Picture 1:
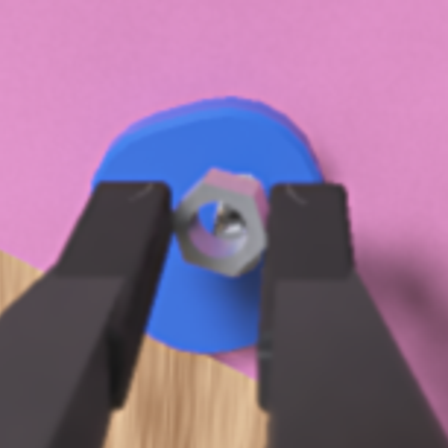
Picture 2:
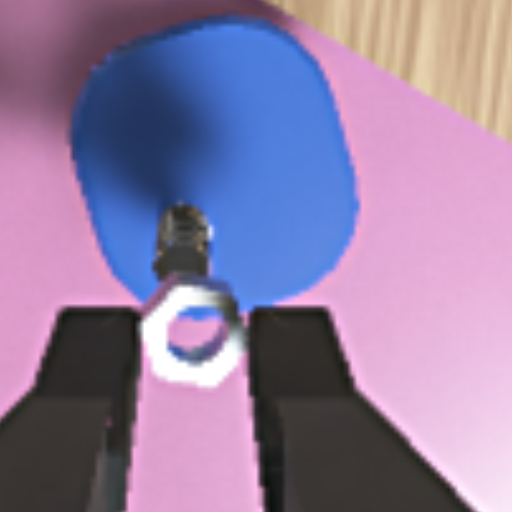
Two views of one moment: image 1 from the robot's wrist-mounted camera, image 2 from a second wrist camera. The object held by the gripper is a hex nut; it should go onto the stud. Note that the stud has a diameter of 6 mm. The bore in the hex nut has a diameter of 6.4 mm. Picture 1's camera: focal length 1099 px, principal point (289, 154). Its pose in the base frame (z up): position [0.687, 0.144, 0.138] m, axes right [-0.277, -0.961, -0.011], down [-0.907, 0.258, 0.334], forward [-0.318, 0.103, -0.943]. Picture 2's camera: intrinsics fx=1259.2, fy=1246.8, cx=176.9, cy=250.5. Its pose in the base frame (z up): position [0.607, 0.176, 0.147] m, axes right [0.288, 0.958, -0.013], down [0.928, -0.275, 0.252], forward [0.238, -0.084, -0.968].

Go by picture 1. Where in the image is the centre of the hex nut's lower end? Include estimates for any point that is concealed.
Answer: (227, 213)
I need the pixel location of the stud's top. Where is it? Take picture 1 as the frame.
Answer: (234, 252)
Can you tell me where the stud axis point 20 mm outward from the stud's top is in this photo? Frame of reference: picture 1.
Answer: (222, 339)
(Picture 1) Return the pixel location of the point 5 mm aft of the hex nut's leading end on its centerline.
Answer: (218, 229)
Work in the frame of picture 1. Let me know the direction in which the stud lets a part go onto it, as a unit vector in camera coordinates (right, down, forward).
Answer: [0.01, -0.33, 0.94]
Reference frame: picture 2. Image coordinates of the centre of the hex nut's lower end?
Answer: (189, 318)
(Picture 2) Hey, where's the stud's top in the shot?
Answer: (182, 268)
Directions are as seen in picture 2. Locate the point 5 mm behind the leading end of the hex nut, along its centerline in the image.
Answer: (196, 335)
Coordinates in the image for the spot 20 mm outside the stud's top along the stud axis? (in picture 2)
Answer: (180, 329)
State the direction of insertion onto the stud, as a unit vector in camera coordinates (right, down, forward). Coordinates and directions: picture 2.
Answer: [0.01, -0.25, 0.97]
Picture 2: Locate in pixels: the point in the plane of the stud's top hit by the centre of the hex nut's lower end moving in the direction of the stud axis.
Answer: (189, 316)
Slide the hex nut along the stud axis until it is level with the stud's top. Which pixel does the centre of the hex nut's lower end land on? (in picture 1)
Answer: (227, 210)
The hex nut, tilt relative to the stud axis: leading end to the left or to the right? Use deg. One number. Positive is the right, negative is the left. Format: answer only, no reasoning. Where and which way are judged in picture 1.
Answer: 8
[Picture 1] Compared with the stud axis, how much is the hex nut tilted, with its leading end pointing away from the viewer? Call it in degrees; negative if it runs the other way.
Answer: 1
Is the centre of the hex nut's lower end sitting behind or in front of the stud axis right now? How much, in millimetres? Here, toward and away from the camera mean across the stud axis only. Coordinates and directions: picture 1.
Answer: In front, 5 mm
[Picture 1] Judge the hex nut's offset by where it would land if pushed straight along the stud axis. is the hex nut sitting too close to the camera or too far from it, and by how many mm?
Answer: too close to the camera, 5 mm
